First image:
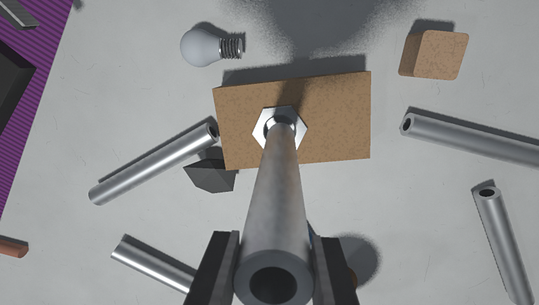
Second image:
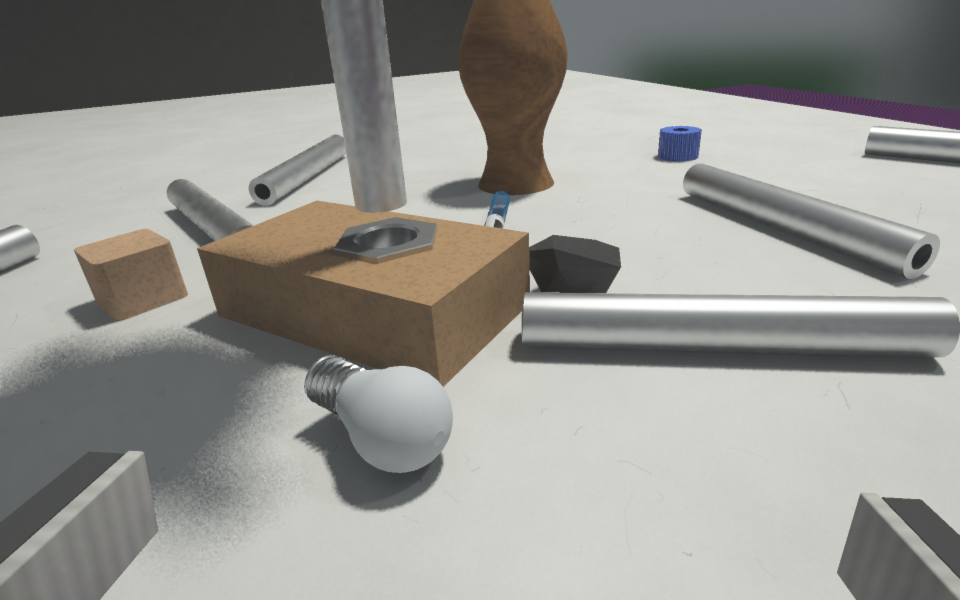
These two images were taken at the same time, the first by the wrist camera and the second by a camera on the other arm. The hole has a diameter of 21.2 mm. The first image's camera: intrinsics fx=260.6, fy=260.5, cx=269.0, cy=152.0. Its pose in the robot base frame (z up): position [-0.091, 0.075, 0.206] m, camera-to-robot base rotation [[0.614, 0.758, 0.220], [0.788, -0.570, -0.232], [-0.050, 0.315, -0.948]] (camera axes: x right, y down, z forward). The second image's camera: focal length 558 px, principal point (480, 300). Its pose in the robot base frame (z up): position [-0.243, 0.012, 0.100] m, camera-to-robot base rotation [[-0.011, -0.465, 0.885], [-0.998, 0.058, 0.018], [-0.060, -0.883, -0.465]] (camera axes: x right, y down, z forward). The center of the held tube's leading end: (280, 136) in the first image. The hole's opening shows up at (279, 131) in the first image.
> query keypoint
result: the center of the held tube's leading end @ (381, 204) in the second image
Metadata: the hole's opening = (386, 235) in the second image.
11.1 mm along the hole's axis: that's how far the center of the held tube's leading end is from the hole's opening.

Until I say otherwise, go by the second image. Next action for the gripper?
It's lined up and straight, so guide it straight in.

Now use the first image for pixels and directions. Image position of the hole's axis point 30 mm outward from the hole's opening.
(278, 143)

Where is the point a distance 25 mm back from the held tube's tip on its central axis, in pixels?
(280, 147)

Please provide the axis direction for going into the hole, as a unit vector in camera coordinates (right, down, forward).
[0.05, -0.32, 0.95]

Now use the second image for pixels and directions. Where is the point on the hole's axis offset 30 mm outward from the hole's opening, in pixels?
(374, 149)

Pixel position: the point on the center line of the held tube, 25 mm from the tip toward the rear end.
(370, 129)

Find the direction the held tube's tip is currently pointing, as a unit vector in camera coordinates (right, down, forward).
[0.06, 0.88, 0.46]

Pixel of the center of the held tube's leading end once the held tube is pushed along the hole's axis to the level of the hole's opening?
(385, 234)

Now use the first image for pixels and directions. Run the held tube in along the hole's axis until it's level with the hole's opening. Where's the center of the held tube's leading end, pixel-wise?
(280, 131)
